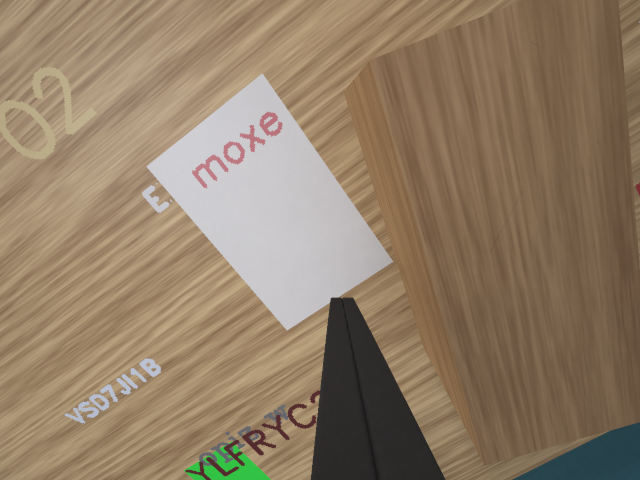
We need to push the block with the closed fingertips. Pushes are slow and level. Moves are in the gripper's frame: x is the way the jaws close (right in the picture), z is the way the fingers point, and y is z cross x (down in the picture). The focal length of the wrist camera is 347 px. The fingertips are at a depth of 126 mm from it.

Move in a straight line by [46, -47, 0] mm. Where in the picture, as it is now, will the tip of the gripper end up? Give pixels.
[484, 180]

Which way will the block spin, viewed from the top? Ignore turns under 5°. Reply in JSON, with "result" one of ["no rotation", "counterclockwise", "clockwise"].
{"result": "clockwise"}

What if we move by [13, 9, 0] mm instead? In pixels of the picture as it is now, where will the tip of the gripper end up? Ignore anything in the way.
[375, 330]

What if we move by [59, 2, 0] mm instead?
[502, 313]

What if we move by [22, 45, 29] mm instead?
[380, 363]

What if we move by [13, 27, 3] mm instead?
[372, 367]

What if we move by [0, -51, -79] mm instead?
[410, 248]

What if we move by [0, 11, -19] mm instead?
[345, 370]

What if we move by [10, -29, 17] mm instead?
[365, 220]

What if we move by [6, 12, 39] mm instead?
[345, 292]
